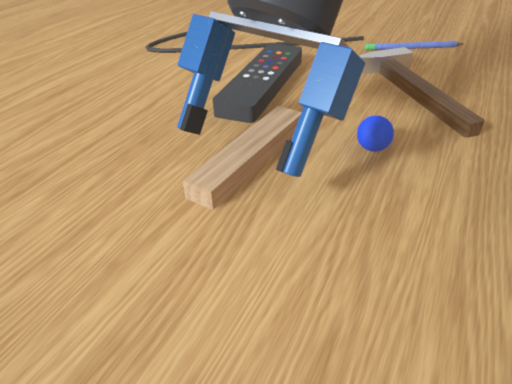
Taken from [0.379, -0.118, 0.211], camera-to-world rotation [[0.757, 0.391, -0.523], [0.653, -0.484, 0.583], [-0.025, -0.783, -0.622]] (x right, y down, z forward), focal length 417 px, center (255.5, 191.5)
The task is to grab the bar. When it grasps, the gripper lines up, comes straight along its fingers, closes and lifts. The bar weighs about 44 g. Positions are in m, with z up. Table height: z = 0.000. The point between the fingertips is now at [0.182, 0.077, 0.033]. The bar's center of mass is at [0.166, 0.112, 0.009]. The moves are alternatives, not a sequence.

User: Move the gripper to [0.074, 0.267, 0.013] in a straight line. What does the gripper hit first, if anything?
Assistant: The remote

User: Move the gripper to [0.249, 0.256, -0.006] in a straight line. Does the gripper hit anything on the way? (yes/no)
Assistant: yes

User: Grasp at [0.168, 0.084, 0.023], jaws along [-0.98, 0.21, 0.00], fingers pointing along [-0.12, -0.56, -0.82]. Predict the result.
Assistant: It slips out as the fingers close.

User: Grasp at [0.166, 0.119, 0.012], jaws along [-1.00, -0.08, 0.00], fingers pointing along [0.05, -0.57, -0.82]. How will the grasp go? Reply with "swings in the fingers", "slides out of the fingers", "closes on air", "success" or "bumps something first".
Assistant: success

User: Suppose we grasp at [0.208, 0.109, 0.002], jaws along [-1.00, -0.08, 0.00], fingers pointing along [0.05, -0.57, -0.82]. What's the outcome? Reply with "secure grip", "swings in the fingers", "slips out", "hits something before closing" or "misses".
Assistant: hits something before closing

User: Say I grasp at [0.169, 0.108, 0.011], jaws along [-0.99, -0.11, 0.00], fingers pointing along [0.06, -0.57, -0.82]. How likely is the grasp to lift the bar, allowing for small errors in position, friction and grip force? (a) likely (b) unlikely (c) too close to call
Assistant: a
